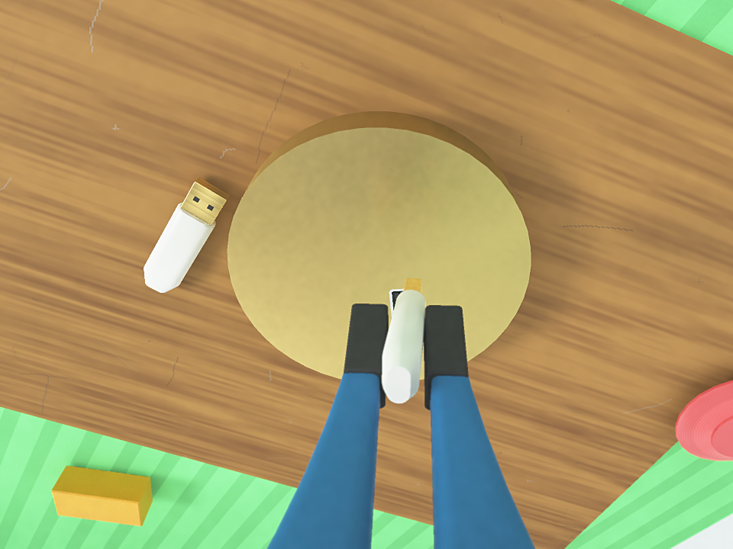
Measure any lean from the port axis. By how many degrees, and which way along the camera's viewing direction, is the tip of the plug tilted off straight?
15° away from the camera

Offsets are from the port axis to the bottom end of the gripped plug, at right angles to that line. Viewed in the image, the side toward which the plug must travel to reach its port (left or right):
Left

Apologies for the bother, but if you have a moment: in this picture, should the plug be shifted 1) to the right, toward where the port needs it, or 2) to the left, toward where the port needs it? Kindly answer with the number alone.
2

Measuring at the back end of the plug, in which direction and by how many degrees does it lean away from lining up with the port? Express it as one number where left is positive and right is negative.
+5°

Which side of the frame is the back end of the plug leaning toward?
Left

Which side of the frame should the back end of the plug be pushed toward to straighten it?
Right

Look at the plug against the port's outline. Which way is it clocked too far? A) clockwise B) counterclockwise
A

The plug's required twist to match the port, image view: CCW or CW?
CCW

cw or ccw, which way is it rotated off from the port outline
cw

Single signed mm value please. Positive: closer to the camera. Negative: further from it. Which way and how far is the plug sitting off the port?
24

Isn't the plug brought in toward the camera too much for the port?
Yes

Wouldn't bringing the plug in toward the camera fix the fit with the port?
No
